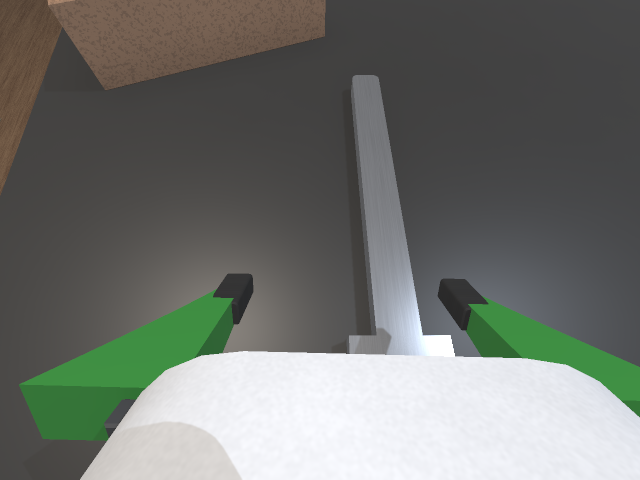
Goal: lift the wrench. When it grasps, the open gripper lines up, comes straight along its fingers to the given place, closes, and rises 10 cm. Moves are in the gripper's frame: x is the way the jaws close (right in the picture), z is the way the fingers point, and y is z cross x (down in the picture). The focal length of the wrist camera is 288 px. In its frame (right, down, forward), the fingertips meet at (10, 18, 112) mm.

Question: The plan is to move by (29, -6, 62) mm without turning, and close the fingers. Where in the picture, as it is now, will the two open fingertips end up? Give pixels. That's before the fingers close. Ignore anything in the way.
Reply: (326, 223) and (449, 226)

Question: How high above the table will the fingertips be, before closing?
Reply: 16 mm

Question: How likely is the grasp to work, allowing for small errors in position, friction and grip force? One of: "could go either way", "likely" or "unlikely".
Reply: unlikely
